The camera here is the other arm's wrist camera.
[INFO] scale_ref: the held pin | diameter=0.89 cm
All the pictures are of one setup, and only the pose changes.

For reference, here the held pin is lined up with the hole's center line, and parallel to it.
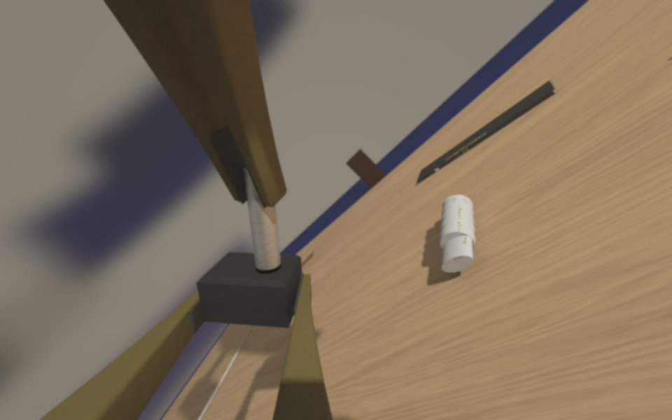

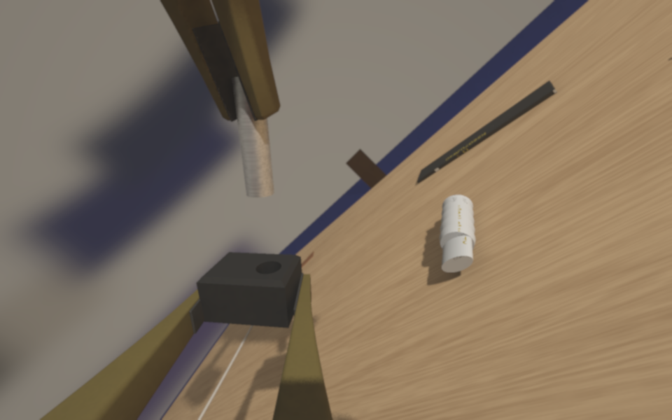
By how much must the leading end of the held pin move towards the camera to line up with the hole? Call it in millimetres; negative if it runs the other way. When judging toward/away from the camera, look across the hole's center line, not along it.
0.0

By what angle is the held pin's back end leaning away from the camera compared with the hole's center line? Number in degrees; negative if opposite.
0

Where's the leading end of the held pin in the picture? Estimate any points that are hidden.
[260, 193]

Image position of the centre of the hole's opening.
[268, 267]

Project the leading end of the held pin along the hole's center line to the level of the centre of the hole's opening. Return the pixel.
[268, 267]

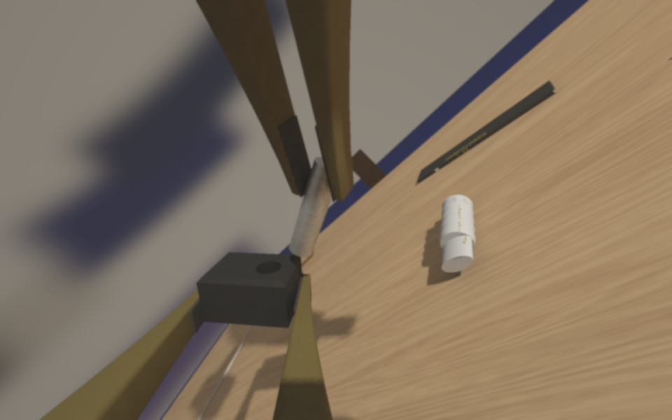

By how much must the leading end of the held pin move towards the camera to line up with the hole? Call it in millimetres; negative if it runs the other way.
+0.8

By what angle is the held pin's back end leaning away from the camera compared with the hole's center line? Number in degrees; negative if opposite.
-14

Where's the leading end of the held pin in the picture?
[300, 249]

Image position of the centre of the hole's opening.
[268, 267]

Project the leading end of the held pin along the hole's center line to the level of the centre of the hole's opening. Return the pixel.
[301, 262]
